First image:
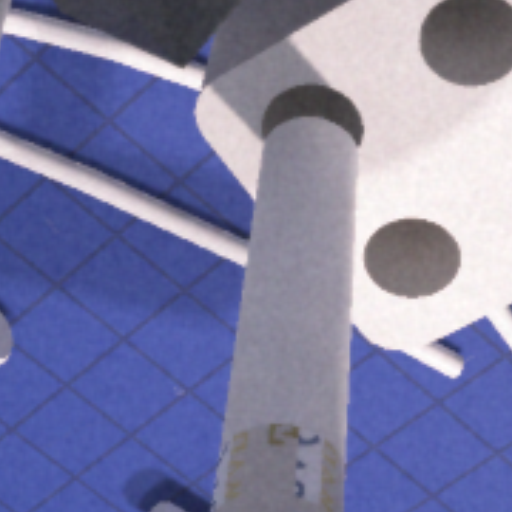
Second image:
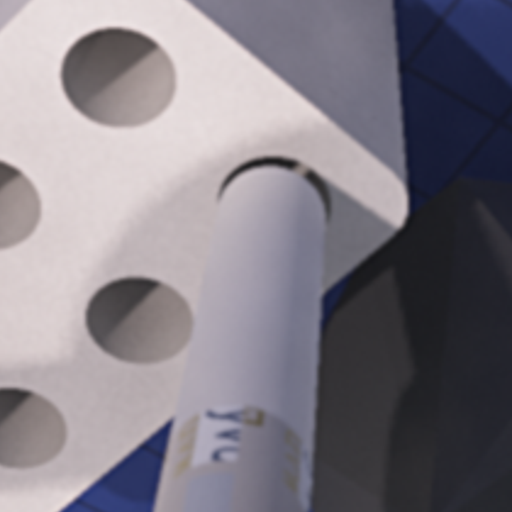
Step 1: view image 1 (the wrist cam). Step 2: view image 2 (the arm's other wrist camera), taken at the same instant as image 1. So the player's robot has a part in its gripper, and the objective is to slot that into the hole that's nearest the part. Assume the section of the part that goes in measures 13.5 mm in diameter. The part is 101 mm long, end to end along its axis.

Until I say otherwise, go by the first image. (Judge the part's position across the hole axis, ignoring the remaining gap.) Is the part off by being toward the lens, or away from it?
Away from the lens, 1 mm.
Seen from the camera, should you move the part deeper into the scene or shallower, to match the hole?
Shallower
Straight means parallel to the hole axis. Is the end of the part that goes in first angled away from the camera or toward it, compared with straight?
toward
